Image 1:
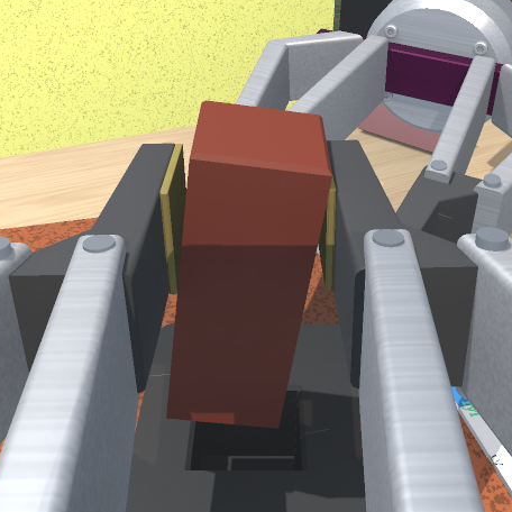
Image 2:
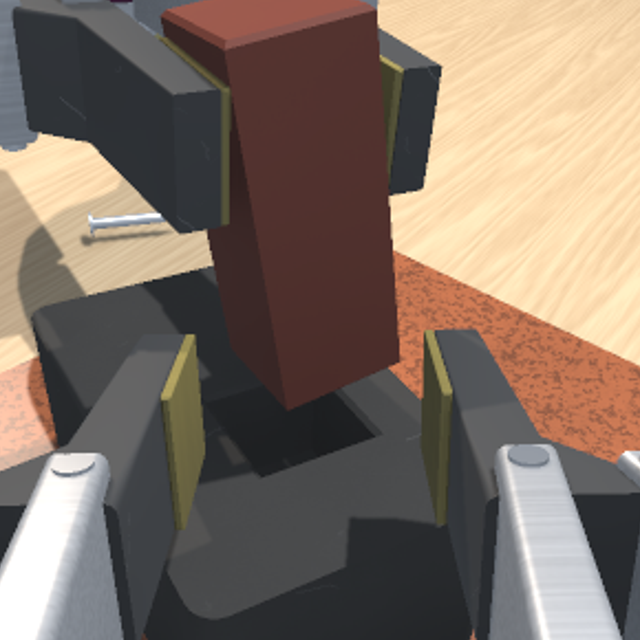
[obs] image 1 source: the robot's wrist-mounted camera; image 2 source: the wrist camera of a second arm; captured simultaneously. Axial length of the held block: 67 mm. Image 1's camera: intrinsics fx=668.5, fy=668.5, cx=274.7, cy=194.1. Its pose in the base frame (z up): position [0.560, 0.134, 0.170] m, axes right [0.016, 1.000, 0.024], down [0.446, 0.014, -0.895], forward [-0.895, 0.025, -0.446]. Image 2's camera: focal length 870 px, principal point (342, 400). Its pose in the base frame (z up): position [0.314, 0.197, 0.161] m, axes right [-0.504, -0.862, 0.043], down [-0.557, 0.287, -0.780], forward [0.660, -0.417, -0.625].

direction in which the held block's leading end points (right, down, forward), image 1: [-0.14, 0.85, 0.50]
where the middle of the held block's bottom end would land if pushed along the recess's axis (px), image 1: (225, 423)
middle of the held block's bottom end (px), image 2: (314, 358)
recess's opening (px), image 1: (247, 424)
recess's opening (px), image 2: (289, 415)
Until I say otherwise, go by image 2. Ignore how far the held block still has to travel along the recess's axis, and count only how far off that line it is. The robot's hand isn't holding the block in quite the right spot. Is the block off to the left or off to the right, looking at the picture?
It's off to the right.
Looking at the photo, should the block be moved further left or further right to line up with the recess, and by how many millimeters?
Further left, 5 mm
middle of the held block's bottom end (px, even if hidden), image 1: (225, 384)
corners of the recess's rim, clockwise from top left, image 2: (206, 398), (314, 365), (376, 432), (261, 473)
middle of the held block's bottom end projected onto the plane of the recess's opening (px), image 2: (312, 408)
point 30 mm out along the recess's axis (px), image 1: (248, 326)
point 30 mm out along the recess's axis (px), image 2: (290, 291)
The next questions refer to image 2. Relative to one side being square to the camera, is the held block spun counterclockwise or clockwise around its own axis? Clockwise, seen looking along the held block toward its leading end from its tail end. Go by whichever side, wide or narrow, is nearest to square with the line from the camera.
counterclockwise
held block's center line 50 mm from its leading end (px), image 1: (251, 207)
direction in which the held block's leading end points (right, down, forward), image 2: [0.10, 0.78, 0.62]
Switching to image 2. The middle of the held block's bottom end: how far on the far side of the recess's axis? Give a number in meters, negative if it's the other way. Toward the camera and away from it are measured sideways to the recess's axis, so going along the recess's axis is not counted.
0.003
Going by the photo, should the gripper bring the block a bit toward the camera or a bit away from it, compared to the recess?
A bit toward the camera, 3 mm.
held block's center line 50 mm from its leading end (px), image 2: (279, 115)
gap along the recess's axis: 0.013 m
